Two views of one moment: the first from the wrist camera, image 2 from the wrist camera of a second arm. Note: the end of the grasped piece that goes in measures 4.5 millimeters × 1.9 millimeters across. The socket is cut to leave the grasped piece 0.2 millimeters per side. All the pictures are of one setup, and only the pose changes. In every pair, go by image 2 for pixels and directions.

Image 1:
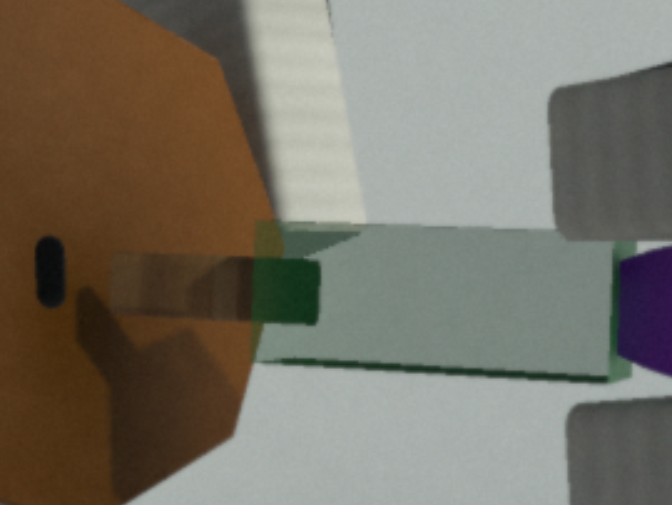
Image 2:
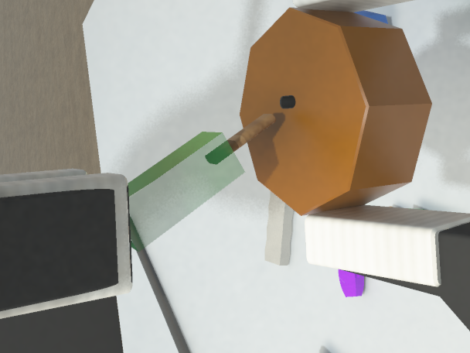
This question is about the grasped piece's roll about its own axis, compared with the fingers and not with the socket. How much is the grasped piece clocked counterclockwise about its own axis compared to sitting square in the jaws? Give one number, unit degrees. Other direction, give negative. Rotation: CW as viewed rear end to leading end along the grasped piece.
2
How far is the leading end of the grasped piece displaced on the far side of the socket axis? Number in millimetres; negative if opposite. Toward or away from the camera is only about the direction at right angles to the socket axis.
1.0
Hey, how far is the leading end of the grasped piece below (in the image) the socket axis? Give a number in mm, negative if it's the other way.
2.9
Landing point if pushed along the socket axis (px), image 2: [285, 116]

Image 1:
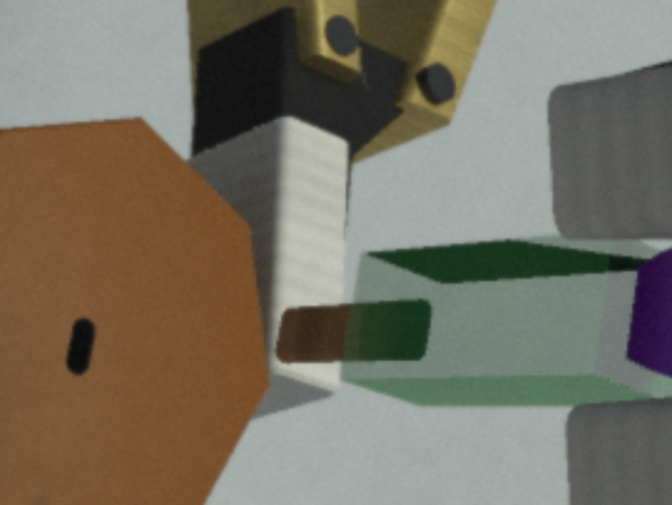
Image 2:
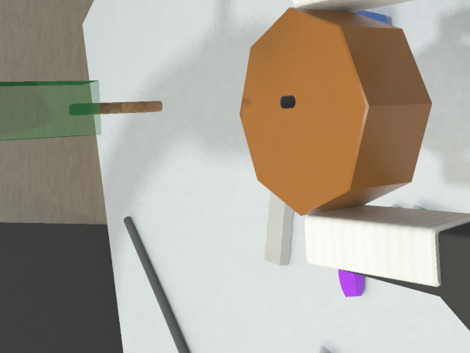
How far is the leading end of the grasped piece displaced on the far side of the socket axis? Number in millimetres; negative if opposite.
0.1
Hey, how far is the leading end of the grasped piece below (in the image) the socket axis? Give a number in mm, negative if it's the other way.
0.0
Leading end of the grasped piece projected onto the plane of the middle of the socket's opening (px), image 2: [287, 102]

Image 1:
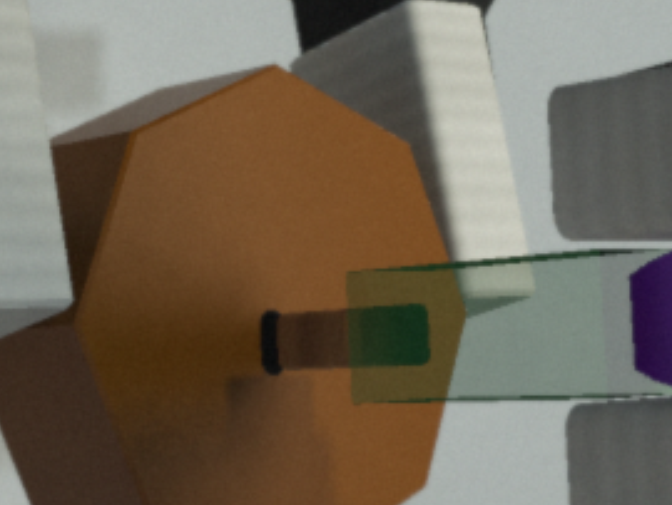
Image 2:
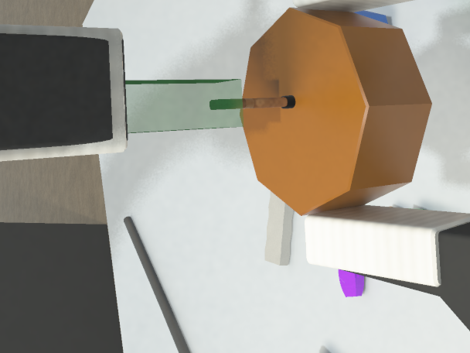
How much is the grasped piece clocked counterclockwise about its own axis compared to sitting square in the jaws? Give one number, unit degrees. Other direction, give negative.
0
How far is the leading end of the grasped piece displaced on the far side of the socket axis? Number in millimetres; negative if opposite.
0.0
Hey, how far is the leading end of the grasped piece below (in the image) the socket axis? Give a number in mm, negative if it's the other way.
0.0
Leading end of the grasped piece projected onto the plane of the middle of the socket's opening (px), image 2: [287, 102]

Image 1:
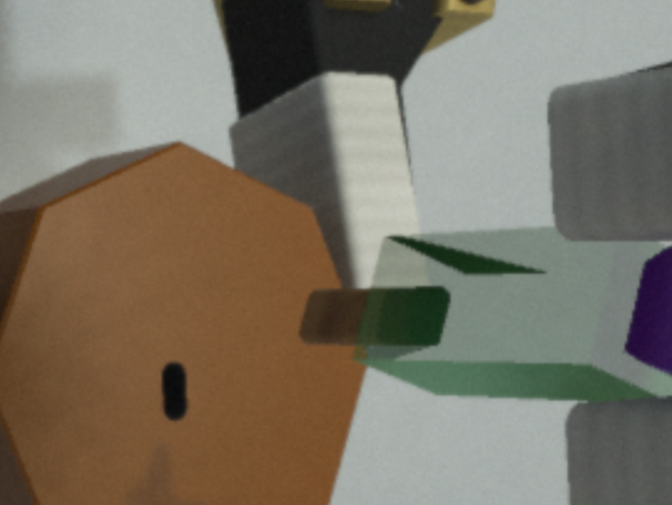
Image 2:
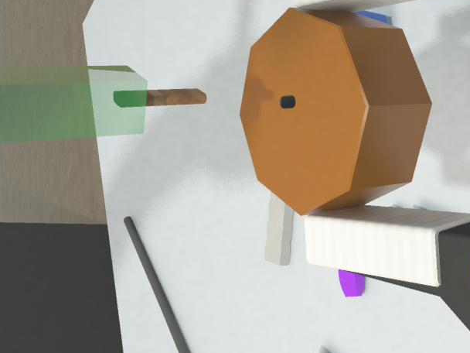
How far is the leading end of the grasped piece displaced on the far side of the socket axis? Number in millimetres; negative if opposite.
-5.7
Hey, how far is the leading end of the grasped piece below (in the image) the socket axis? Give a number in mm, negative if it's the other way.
-1.6
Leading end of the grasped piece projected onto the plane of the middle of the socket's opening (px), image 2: [304, 93]

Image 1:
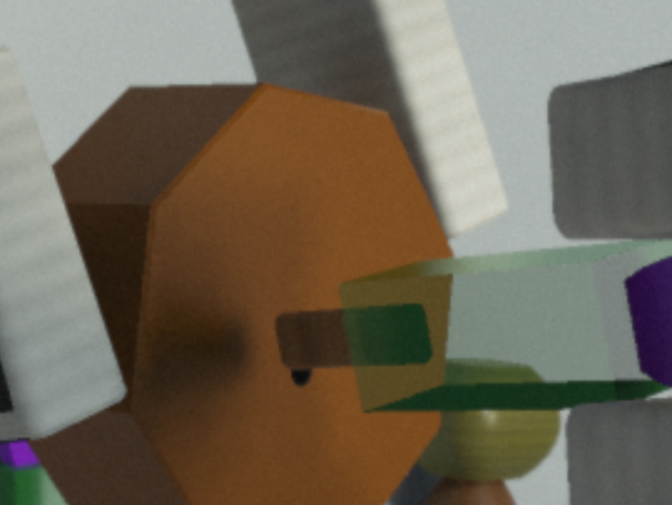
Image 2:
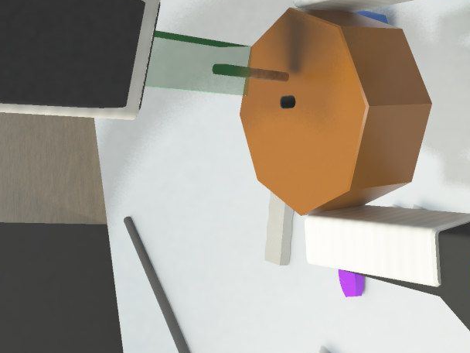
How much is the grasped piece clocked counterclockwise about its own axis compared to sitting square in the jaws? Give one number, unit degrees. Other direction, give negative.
11
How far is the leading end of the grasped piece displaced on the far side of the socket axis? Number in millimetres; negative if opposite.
-2.9
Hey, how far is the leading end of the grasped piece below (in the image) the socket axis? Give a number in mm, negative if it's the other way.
-5.0
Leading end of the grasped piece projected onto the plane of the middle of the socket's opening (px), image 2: [295, 76]

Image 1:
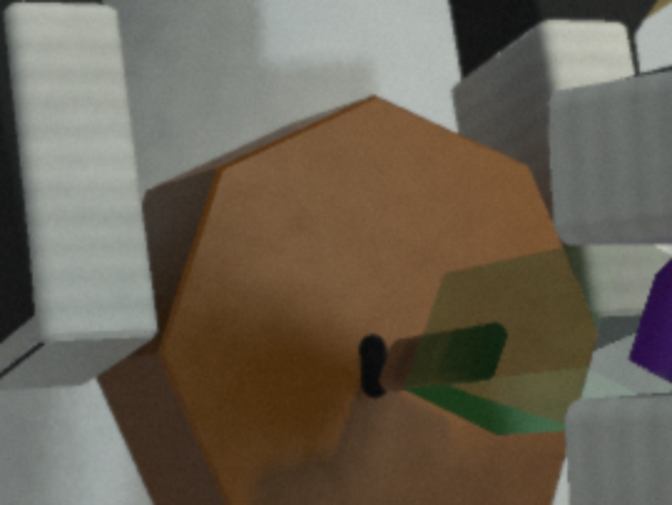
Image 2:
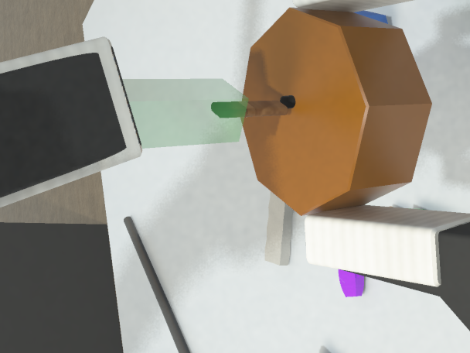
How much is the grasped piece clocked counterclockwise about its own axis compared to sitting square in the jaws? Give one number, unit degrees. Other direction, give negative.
-27
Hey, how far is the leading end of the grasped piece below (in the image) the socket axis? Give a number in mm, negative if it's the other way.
1.1
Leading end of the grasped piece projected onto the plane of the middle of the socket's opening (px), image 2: [287, 107]
